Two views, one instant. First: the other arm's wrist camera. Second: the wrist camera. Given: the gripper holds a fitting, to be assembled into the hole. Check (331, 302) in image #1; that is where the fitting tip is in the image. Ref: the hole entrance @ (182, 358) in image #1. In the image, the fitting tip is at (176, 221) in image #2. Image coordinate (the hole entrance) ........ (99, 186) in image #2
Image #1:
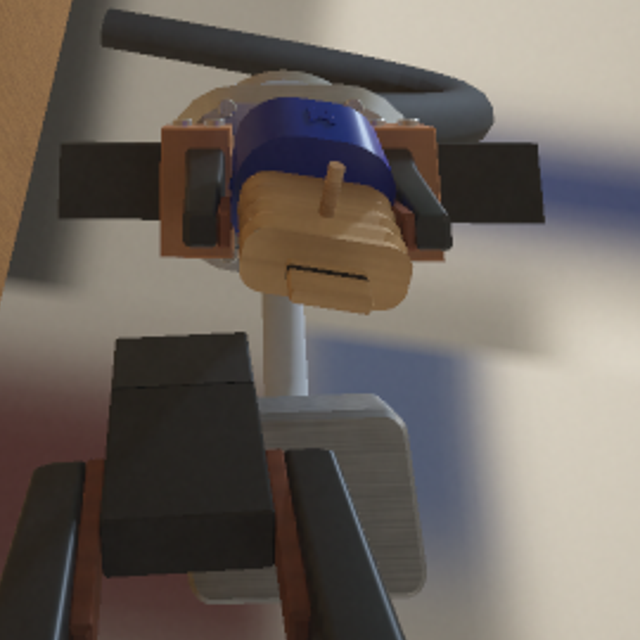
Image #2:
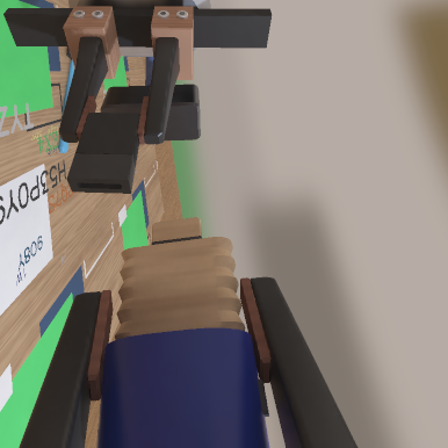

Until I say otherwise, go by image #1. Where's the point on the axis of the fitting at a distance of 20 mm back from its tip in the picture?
(315, 218)

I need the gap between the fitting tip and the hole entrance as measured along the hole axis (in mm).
9.2

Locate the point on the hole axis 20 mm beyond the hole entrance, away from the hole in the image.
(178, 261)

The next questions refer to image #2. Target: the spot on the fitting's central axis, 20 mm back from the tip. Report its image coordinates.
(180, 319)

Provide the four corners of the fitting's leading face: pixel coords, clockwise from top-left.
(152, 222), (198, 216), (199, 220), (155, 226)

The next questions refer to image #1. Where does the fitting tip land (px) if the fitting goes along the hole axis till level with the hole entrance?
(347, 351)

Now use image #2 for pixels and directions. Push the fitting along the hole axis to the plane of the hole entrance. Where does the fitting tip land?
(178, 188)

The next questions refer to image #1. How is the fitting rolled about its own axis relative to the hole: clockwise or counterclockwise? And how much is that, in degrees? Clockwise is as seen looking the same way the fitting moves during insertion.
10 degrees counterclockwise

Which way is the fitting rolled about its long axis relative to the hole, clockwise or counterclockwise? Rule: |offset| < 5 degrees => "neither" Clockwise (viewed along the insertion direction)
Counterclockwise

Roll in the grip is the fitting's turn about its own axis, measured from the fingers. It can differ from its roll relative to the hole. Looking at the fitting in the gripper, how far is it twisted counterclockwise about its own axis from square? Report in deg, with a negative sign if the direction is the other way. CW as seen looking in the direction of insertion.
+10

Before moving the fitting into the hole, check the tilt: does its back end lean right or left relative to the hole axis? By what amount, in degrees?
5 degrees right

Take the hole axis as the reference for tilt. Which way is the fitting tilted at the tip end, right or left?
Left

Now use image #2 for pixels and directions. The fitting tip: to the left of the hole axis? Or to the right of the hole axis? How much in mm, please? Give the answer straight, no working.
22.6 mm right

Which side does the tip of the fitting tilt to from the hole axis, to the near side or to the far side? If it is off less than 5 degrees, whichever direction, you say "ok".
ok
